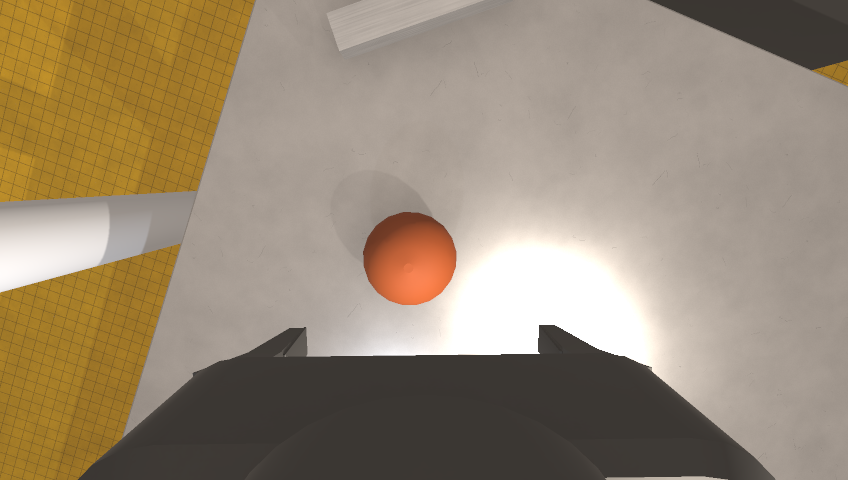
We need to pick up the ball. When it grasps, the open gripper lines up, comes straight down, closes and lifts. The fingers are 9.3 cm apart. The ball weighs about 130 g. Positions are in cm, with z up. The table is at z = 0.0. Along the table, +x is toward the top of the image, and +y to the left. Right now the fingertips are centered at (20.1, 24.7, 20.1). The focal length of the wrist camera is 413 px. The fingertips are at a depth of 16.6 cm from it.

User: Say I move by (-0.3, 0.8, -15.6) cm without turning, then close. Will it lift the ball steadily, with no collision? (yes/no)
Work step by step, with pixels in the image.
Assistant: Open fingertips: (352, 266) and (472, 265)
Their height above the table: 4.5 cm
Way in: clear.
The fingers overlap it by 2.8 cm from their tips.
Width at the pads: 7.0 cm
Once gripped, the pads press on it about 10° from head-on.
Weight: about 130 g
Center of mass: (409, 258), 0.5 cm horizontally from the middle of where it's gripped
The pads can hold that.
Answer: yes

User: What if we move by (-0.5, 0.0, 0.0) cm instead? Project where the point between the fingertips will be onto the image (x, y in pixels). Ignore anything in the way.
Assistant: (422, 352)

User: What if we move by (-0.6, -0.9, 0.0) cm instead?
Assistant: (444, 354)

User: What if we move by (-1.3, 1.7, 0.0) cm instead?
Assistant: (379, 369)

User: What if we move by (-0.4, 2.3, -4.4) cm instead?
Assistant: (377, 313)
